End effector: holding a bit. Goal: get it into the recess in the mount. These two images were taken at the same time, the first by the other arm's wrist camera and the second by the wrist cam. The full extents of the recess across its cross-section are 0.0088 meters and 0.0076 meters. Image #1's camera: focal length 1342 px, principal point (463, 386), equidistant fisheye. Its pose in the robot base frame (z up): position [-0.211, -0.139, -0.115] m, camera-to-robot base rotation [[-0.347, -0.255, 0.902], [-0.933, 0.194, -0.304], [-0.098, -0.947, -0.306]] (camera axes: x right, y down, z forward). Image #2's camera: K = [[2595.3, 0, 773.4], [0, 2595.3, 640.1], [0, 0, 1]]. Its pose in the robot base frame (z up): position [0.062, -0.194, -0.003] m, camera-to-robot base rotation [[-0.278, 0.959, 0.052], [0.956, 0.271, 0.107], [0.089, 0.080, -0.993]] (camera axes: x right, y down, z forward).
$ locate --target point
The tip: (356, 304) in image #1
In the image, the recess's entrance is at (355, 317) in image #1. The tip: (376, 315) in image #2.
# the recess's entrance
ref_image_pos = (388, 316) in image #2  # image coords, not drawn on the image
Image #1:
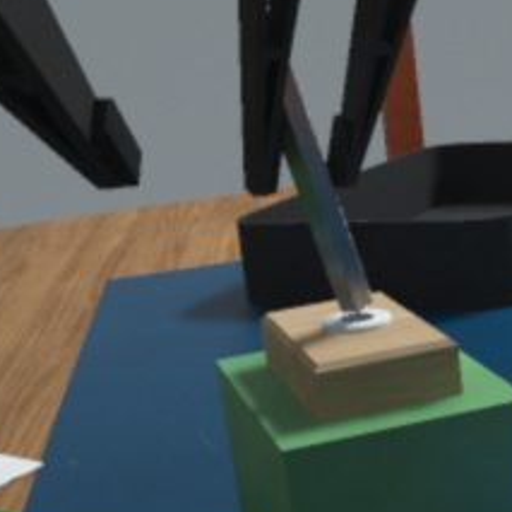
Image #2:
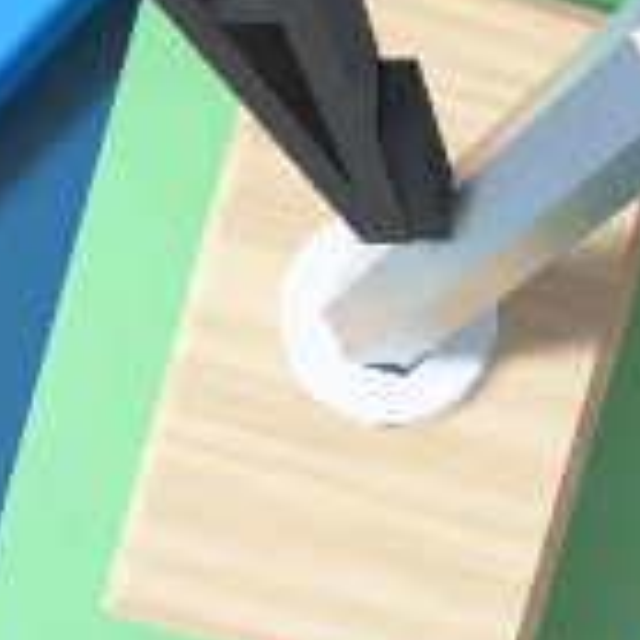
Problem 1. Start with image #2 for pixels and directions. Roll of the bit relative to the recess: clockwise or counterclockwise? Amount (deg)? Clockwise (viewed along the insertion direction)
counterclockwise, 17°
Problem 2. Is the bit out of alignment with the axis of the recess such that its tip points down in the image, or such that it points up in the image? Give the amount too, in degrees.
down, 10°
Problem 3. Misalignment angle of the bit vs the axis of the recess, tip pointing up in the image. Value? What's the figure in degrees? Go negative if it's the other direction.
-10
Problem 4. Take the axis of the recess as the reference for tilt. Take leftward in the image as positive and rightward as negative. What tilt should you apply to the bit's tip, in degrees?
-19°
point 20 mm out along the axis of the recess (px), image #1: (344, 225)
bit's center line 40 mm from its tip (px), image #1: (298, 141)
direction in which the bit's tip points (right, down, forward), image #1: [0.24, 0.76, 0.60]
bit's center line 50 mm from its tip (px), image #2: (637, 99)
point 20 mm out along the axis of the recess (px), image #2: (369, 301)
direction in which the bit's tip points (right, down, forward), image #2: [-0.40, 0.10, 0.91]
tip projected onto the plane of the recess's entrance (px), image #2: (378, 317)
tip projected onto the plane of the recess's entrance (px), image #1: (358, 317)
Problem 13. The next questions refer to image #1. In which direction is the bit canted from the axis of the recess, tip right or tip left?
right
